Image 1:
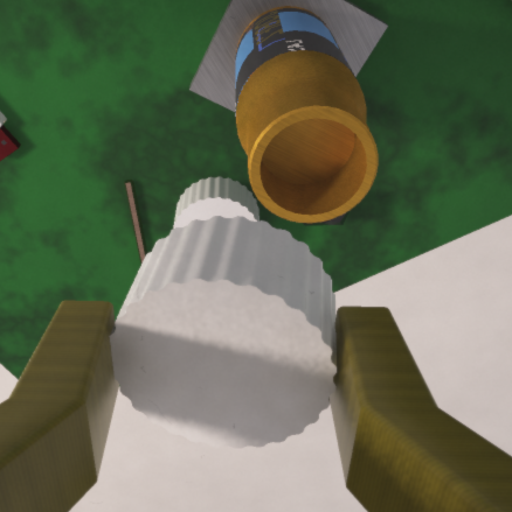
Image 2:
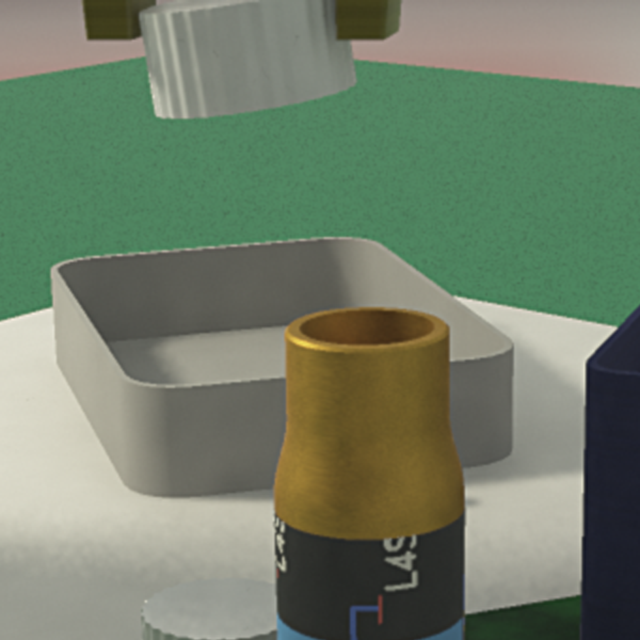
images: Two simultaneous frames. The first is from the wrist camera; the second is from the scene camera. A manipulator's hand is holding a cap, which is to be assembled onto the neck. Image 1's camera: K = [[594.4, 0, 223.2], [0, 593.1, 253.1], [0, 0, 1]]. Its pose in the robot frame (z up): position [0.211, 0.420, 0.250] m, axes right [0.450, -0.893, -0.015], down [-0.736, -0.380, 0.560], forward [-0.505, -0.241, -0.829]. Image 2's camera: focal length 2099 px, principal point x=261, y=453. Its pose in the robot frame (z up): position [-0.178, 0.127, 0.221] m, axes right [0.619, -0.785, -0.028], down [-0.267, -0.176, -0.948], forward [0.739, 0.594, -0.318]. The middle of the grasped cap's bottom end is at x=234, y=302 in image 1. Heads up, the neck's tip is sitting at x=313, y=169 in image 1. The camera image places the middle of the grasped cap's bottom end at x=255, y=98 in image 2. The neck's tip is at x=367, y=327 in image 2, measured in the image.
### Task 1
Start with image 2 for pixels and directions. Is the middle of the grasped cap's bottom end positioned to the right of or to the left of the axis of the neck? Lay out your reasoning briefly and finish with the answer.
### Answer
Leading end at x=255, y=98, neck at x=367, y=327
Gap along the axis ≈ 47.8 mm
Pushed straight on, it lands at x=262, y=332
Its miss has a component of 104.4 px to the left
Scale that way ≈ 4.89 px/mm
Offset = 104.4 / 4.89 = 21.3 mm
Final answer: left
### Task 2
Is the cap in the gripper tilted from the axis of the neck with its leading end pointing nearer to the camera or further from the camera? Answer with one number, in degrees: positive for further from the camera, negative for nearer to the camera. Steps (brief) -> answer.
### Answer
If it were straight, the cap would be seen about 81° from end-on
It's seen about 83° from end-on
Its back end leans 83 - 81 = 2° further from the camera, so its leading end points nearer to the camera
Final answer: -2
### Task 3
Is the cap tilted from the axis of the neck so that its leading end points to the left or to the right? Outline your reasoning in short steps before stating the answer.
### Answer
Leading end at x=255, y=98
10 mm back along its center line: x=247, y=47
If it were straight, that would be at x=254, y=46
The difference has a component of 6.6 px to the left
At about 5.12 px/mm, that's 6.6 / 5.12 = 1.3 mm
Its back end leans asin(1.3 / 10) = 7° that way, so its leading end points to the right
Final answer: right
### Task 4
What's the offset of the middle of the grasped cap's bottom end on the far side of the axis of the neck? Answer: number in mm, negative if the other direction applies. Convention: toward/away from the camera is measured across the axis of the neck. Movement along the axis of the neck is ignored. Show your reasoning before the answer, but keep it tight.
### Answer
Image 2: leading end at x=255, y=98, neck at x=367, y=327
Image 1: leading end at x=234, y=302, neck at x=313, y=169
Let g be the gap along the axis, d the offset away from image 2's camera, and s the offset to the right in image 2
s ≈ -21.3 mm
In image 2 it looks 45.3 mm out along the axis: 0.97 g + 0.26 d + 0.01 s = 45.3
In image 1 it looks 21.7 mm out along the axis: 0.45 g - 0.89 d + 0.11 s = 21.7
Solving: g = 47.7 mm, d = -2.9 mm
Final answer: -2.9
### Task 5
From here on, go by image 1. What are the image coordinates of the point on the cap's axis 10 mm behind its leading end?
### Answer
x=227, y=334
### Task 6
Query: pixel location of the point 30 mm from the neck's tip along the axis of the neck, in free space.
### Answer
x=328, y=229
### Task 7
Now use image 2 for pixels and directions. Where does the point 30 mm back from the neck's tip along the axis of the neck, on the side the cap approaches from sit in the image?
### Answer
x=365, y=182
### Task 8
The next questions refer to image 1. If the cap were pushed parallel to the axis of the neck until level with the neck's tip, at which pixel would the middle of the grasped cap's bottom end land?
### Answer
x=234, y=190
